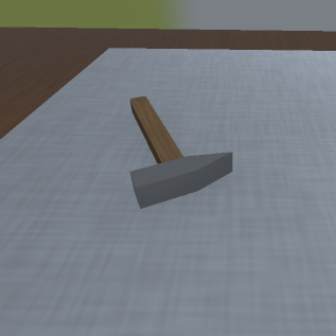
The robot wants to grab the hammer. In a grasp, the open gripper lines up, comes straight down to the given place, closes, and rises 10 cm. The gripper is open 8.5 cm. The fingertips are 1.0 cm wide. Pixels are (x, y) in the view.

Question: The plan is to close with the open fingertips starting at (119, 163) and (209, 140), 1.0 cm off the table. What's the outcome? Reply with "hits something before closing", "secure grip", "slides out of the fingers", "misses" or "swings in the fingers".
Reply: secure grip
